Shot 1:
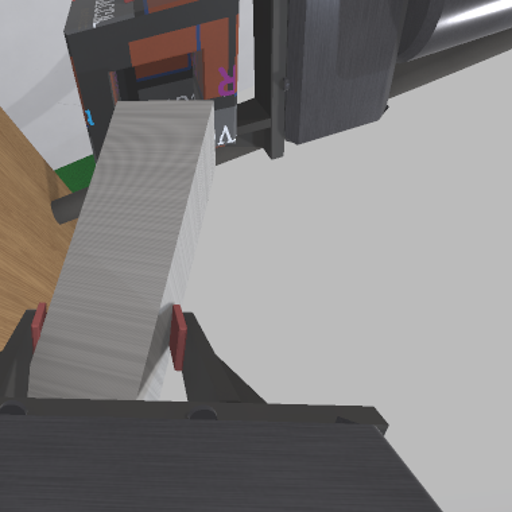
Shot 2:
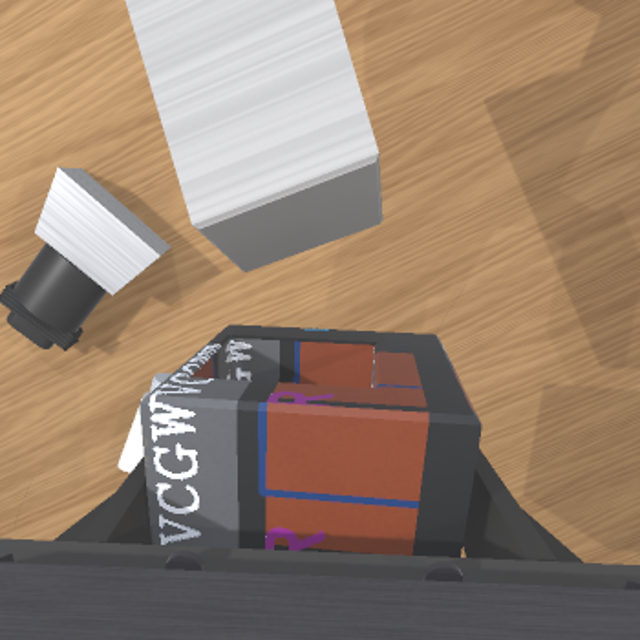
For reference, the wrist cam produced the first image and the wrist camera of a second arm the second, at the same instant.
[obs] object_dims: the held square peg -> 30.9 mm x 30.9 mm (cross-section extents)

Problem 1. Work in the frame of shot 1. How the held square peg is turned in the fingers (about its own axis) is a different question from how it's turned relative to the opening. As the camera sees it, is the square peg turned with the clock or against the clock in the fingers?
against
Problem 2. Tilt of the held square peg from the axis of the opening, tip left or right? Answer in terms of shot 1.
right
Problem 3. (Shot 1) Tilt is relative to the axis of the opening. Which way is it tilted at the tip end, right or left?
right
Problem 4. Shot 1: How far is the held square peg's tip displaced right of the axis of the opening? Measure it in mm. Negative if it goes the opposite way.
2
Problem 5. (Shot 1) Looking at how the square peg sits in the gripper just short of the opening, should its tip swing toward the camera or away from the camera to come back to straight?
Its tip should swing 21° away from the camera.
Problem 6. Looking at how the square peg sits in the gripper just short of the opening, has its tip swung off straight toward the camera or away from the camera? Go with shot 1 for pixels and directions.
Its tip has swung 21° toward the camera.
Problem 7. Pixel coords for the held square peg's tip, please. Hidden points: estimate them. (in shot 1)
(169, 134)
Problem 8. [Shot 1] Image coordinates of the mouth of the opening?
(159, 109)
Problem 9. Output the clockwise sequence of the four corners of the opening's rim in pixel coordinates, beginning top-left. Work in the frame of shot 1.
(109, 72), (202, 50), (205, 141), (125, 157)
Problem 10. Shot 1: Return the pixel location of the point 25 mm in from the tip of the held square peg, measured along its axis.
(152, 195)
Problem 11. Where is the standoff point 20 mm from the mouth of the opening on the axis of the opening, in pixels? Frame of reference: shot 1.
(163, 132)
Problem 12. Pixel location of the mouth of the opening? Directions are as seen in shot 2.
(292, 357)
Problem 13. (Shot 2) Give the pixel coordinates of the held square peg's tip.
(300, 226)
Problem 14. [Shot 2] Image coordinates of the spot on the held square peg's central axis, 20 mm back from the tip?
(268, 121)
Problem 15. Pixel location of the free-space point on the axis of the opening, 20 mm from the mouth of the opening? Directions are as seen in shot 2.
(294, 253)
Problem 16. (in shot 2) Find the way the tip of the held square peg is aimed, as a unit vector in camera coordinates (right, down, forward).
[0.29, 0.96, 0.00]
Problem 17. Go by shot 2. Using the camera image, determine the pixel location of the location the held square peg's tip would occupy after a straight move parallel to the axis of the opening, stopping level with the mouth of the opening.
(296, 360)
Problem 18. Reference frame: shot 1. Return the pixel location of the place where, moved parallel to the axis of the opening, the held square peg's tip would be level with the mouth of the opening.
(164, 104)
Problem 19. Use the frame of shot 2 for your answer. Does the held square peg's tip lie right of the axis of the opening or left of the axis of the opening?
right
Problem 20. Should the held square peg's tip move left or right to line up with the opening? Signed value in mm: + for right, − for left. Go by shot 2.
-1
